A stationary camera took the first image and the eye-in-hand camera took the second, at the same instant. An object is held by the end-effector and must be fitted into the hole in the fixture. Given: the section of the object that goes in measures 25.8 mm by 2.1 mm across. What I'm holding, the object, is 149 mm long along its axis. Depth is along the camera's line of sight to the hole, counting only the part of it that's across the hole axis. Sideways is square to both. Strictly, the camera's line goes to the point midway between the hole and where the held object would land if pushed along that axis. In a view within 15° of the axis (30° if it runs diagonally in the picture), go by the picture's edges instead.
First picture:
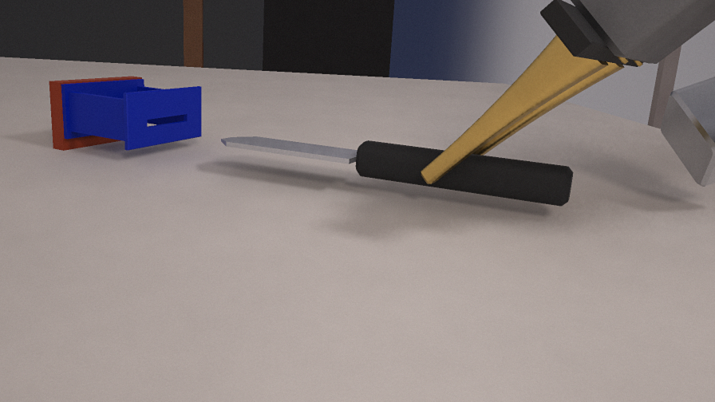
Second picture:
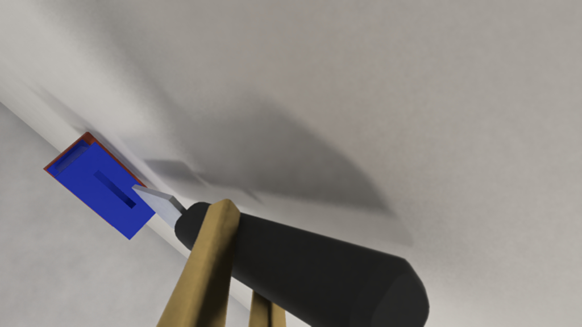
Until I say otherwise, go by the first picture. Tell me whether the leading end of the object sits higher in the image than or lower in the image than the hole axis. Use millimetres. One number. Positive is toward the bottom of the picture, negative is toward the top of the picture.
4.2
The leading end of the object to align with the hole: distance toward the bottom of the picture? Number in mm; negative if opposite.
-4.2
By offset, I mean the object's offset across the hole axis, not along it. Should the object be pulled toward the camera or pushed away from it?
pushed
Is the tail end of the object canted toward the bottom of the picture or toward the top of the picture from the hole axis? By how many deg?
1° up
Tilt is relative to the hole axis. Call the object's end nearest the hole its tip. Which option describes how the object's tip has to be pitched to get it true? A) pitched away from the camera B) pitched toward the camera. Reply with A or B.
A
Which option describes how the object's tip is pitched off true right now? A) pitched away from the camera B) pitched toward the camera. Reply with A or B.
B
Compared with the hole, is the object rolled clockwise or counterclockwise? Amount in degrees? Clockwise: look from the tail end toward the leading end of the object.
3° clockwise
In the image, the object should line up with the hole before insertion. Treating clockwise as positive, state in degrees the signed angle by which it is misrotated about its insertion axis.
+3°
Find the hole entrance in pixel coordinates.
(167,120)
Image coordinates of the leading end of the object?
(226,139)
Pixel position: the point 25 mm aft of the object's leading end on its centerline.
(275,145)
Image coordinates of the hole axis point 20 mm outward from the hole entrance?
(200,125)
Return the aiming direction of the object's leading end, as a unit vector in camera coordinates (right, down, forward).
[-0.93, -0.15, 0.34]
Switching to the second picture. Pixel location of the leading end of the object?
(149,204)
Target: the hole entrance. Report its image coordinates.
(115,189)
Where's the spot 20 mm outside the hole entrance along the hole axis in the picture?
(125,195)
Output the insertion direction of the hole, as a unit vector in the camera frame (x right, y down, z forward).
[-0.60, -0.08, 0.80]
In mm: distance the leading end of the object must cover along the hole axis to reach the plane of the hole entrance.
39.2 mm
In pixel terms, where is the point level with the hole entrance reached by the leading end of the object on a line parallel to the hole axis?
(127,192)
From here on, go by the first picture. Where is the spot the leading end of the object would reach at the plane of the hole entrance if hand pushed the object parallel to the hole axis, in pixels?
(159,128)
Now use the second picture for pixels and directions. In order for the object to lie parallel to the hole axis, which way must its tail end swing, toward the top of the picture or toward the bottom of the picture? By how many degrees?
1° down
